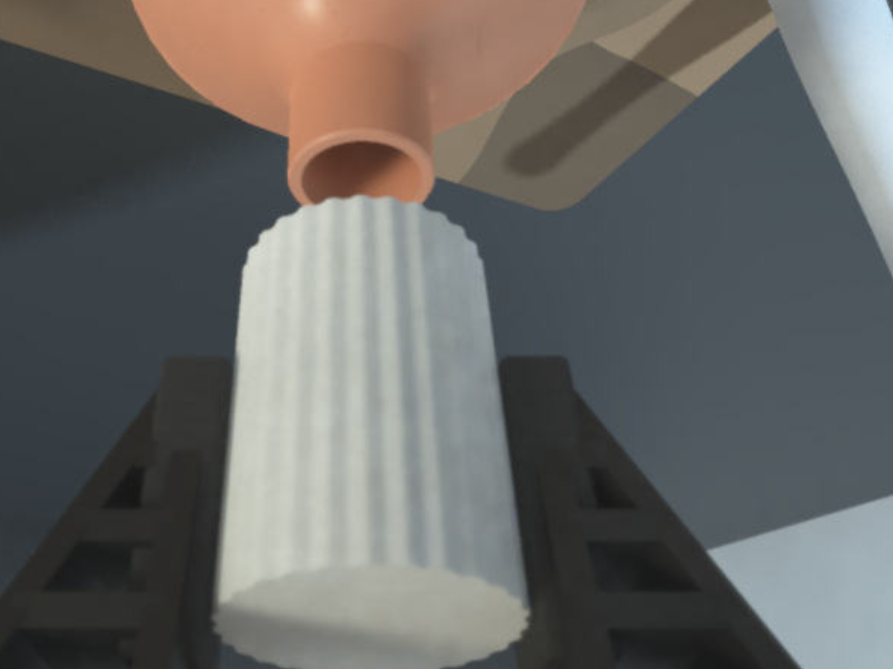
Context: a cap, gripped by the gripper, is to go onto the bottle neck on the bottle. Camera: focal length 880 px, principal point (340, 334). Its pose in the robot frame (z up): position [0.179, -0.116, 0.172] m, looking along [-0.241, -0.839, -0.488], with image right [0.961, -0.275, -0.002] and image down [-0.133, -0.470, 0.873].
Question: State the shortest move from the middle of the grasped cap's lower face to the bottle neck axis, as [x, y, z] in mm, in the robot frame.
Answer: [-1.6, -6.0, 0.0]

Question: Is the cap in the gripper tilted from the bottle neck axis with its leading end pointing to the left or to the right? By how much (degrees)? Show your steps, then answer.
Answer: Leading end at (363, 283)
30 mm back along its center line: (369, 602)
If it were straight, that would be at (367, 620)
The difference has a component of 2.6 px to the right
At about 13.69 px/mm, that's 2.6 / 13.69 = 0.2 mm
Its tail end leans asin(0.2 / 30) = 0° that way
Answer: 0°

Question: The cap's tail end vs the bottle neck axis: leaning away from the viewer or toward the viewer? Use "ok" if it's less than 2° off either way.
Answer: toward

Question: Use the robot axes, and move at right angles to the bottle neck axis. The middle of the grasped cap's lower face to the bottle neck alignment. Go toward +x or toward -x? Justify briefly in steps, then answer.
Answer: Move to the right ≈ 0.0 mm, along [0.97, -0.25, 0.00]
Move away from the viewer ≈ 6.2 mm, along [-0.25, -0.97, 0.00]
x: 0.0 × 0.97 + 6.2 × -0.25 = -1.6 mm
Answer: -x

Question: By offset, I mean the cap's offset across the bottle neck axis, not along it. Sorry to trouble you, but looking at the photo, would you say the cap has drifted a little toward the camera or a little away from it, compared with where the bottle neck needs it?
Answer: toward
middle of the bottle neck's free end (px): (361, 182)
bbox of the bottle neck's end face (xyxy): [287, 131, 435, 225]
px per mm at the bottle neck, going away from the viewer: 6.0
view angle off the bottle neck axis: 51°
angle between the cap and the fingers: 0°
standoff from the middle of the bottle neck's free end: 16.8 mm
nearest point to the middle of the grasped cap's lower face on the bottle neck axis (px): (363, 317)
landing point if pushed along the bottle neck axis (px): (361, 142)
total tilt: 9°
